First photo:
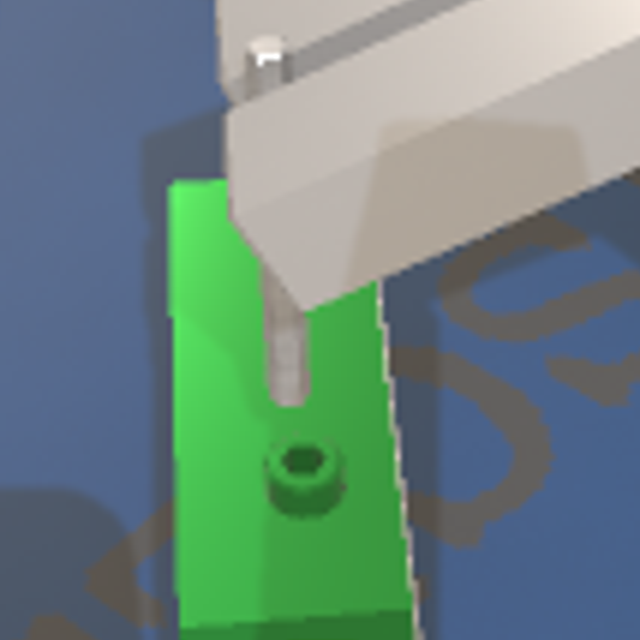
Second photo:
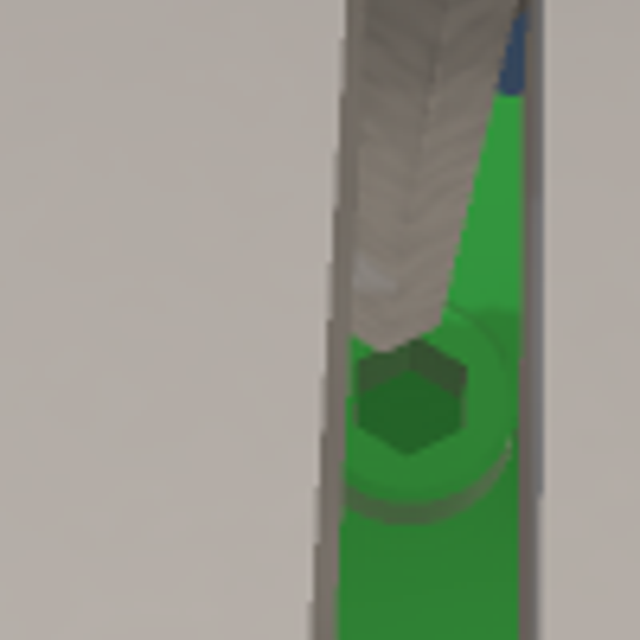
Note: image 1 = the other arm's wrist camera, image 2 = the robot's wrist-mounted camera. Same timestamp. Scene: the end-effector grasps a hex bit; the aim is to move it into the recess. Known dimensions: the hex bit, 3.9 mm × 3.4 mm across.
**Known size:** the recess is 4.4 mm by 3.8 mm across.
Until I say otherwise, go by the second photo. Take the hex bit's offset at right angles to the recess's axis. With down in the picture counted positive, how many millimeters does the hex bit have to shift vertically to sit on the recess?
0.8 mm
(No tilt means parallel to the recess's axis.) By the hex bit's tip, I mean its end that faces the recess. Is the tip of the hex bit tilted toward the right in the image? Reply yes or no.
no
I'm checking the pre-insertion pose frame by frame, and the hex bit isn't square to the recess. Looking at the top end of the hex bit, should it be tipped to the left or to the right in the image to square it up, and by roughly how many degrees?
To the left, about 2°
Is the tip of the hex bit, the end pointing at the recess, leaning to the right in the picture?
No
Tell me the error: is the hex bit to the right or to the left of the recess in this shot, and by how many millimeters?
To the left, 0.9 millimeters
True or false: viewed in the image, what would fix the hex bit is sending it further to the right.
True
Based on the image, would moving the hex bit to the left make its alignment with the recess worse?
Yes
